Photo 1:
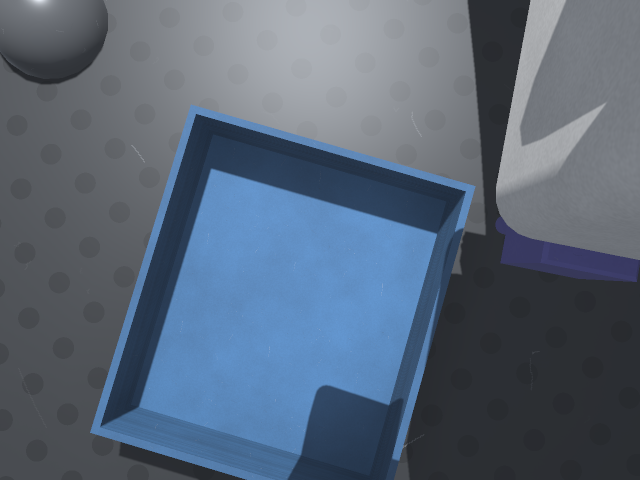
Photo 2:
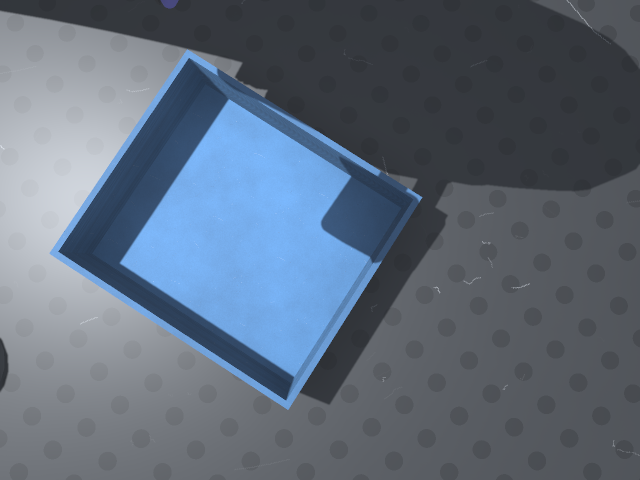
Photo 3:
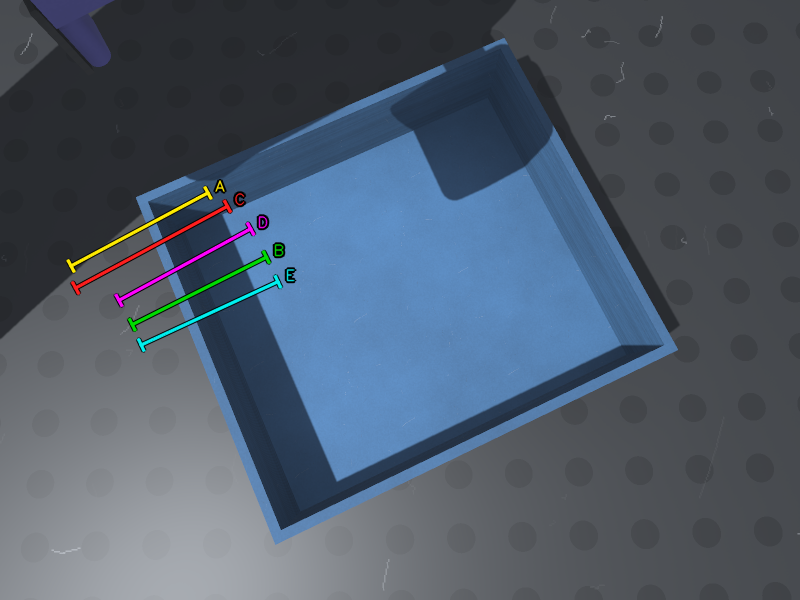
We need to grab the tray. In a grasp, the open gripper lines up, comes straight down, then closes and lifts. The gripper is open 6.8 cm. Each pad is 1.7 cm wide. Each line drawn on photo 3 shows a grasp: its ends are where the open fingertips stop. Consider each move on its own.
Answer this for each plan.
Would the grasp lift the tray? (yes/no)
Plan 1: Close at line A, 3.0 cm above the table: no
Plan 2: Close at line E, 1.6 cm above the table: yes
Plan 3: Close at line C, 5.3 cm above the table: no
